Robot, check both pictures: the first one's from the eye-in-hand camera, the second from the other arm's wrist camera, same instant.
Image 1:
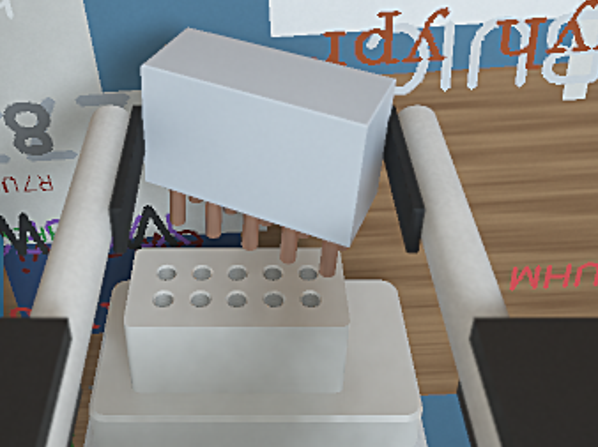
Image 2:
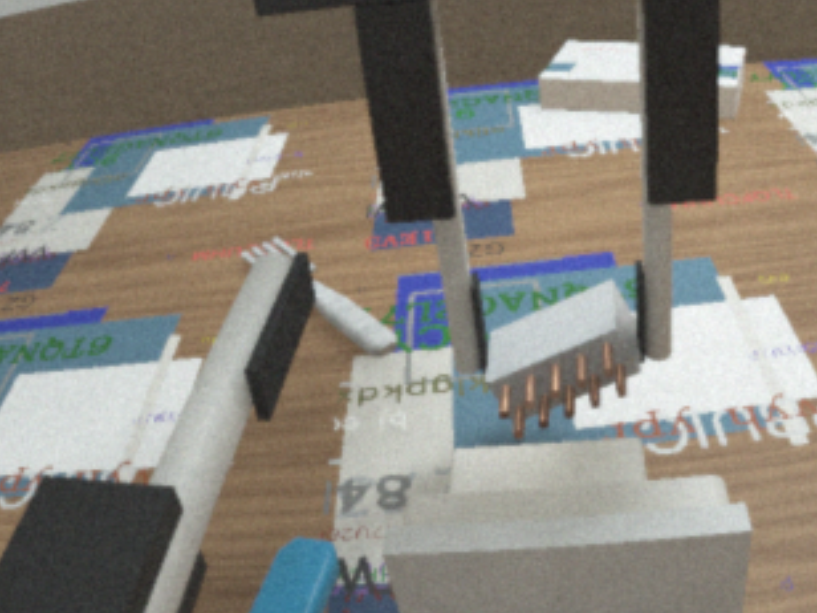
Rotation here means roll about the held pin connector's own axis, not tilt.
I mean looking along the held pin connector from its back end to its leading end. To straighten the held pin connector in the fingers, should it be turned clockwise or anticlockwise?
Anticlockwise

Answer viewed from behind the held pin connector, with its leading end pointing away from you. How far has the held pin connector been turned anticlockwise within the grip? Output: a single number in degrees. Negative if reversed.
-24
